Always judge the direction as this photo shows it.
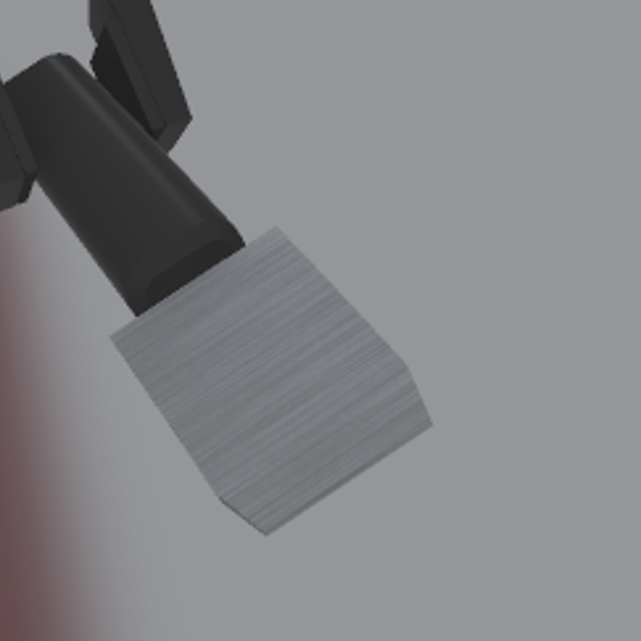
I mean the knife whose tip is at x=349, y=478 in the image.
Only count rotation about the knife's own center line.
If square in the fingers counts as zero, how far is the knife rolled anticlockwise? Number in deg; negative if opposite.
17
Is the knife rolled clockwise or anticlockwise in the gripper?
Anticlockwise
